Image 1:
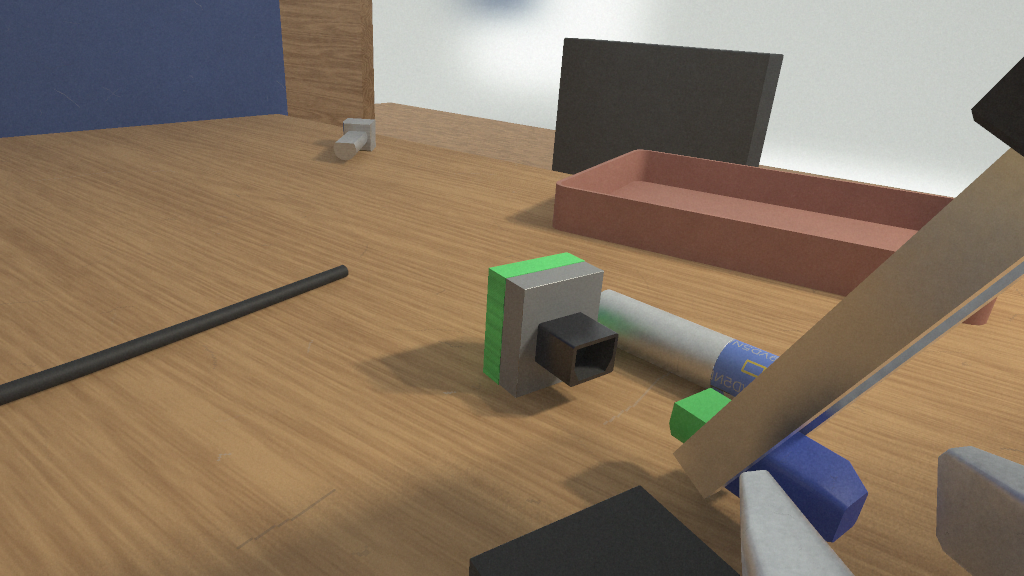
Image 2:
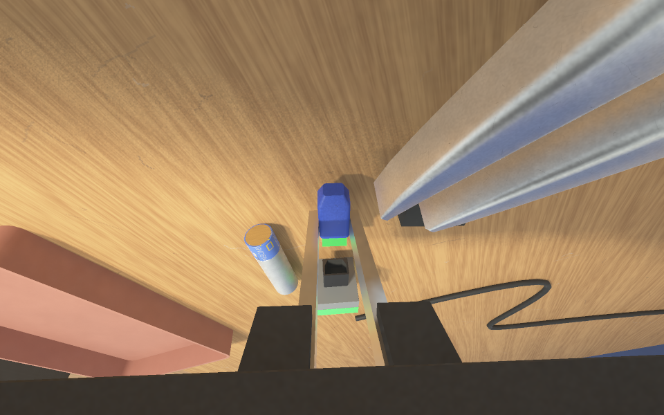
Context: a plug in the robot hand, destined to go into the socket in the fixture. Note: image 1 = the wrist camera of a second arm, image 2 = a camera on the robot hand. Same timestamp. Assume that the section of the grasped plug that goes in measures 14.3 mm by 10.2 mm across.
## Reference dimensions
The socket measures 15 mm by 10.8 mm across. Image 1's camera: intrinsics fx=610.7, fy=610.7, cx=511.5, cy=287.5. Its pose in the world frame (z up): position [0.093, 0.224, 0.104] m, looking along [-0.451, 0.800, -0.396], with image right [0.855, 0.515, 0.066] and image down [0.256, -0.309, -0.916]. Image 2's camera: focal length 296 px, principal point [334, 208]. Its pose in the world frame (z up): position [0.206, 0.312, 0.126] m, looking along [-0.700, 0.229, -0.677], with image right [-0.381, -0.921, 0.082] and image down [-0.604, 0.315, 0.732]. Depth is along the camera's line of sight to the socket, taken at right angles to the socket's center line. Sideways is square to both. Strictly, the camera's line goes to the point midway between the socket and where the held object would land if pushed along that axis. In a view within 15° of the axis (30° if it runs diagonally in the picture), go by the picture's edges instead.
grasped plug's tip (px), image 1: [687, 411]
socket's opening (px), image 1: [594, 359]
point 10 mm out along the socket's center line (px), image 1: [619, 375]
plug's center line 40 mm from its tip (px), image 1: [845, 514]
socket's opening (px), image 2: [335, 266]
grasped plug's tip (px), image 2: [334, 239]
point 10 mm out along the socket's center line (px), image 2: [335, 258]
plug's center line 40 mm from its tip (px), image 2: [333, 190]
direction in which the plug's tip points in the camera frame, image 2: [0.01, 0.70, 0.72]
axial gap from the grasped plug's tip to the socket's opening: 32.4 mm
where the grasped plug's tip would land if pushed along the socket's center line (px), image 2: [333, 268]
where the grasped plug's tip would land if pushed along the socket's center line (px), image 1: [598, 355]
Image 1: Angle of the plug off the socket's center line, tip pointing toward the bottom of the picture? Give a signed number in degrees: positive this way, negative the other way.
-1
